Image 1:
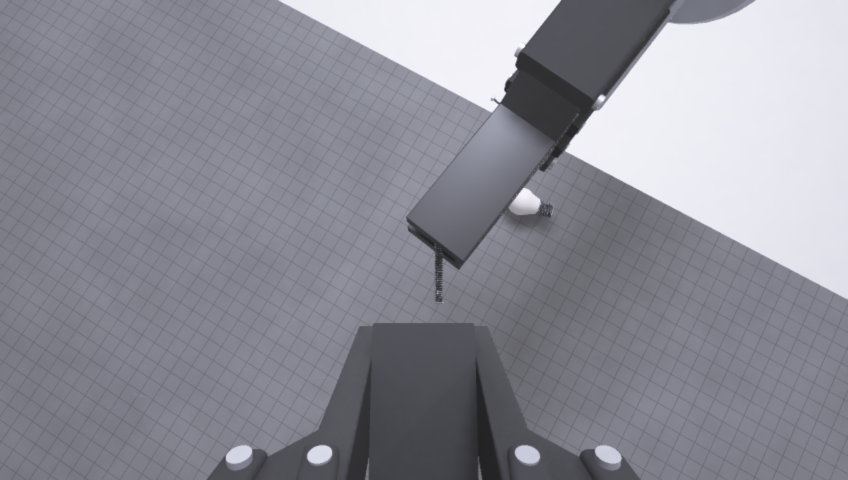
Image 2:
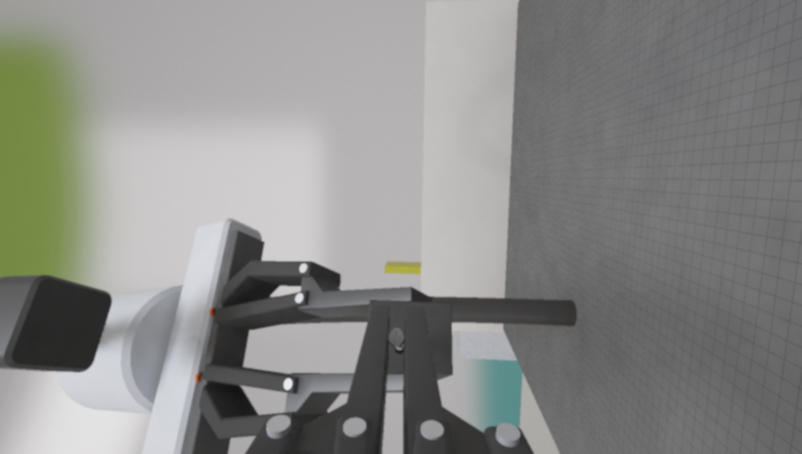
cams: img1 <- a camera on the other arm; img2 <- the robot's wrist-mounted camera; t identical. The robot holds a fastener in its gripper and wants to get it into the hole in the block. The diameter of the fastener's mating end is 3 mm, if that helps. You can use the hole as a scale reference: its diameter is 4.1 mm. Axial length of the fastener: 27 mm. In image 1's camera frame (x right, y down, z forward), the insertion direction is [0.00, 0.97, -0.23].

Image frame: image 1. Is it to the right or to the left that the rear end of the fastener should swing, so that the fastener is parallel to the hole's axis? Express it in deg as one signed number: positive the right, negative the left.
0

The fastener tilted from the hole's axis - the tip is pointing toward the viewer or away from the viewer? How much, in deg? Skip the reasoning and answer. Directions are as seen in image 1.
Away, 3°

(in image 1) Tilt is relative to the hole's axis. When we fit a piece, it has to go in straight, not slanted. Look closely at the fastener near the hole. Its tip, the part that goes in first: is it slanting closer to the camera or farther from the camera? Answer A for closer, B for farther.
B
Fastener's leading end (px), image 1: [438, 303]
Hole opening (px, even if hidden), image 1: [439, 324]
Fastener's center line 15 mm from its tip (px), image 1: [438, 255]
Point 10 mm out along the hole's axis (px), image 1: [438, 292]
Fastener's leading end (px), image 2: [400, 346]
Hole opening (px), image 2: [400, 347]
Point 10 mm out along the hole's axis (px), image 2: [400, 345]
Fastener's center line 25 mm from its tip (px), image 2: [396, 337]
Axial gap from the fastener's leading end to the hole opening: 6.5 mm
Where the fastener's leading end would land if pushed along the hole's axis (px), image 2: [399, 347]
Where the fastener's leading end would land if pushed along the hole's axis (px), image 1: [439, 324]
